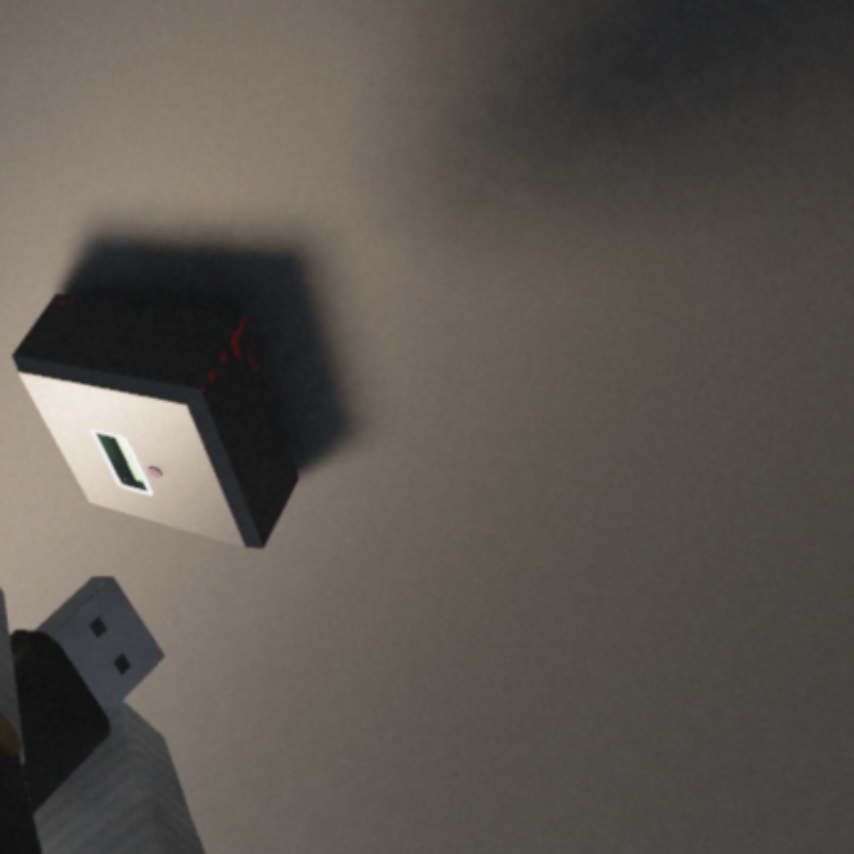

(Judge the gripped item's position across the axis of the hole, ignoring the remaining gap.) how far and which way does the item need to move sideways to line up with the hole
10.4 mm left

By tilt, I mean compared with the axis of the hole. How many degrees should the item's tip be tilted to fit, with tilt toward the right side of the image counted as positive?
-14°

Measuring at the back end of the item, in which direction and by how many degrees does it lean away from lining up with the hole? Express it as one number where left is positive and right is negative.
+14°

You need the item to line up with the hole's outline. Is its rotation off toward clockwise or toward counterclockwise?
It's off toward counterclockwise.

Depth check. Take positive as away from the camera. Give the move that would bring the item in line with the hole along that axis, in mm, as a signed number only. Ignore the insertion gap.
+6.0

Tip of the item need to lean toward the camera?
Yes
